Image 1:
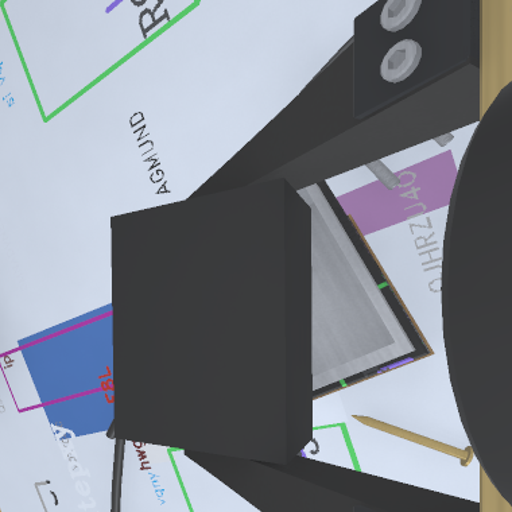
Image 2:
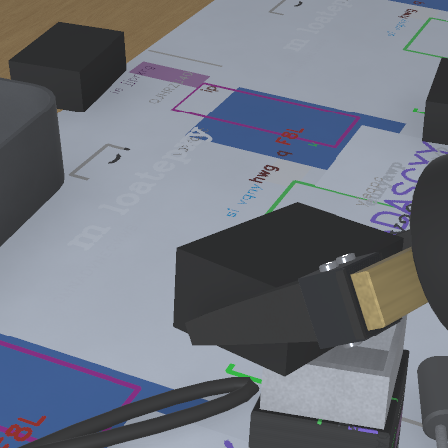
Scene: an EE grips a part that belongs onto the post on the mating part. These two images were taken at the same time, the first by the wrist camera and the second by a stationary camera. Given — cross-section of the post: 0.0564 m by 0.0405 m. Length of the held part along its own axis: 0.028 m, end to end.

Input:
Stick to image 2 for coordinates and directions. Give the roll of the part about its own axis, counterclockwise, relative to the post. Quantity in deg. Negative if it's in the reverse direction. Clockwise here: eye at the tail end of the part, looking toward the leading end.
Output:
-25.9

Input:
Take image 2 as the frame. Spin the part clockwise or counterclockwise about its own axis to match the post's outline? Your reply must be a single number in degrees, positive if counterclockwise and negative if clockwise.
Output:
+25.9

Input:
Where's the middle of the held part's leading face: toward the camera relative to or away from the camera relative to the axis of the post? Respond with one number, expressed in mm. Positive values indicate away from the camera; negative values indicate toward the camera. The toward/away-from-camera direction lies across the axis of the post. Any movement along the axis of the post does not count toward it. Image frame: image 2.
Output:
+1.0

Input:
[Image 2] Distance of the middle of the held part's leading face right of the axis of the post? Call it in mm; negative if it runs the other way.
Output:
-18.1

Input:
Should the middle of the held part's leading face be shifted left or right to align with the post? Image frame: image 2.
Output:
Right

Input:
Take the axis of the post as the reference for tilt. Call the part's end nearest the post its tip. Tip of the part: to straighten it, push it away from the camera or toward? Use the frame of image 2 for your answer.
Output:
Toward

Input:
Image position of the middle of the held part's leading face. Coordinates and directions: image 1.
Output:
[229, 326]

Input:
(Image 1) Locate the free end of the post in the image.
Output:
[283, 292]

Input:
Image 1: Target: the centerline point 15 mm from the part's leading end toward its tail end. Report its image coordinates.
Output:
[209, 326]

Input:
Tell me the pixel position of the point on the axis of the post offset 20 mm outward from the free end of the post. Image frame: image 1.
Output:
[261, 284]

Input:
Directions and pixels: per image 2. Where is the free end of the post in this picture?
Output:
[341, 330]

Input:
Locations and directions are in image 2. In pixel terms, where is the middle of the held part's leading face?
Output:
[288, 319]

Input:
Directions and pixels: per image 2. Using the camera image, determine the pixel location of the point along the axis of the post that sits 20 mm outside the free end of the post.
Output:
[346, 275]

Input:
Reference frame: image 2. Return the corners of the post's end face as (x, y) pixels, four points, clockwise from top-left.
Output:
[300, 290], [408, 306], [389, 377], [263, 357]

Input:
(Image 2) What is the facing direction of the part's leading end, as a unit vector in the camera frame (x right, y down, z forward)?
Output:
[-0.09, 0.95, 0.28]

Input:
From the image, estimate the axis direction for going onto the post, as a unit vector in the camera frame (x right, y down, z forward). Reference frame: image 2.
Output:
[-0.09, 0.96, 0.25]

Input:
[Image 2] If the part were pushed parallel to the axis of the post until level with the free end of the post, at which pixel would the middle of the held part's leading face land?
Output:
[288, 324]

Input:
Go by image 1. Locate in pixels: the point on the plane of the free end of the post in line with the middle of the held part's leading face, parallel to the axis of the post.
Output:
[231, 327]
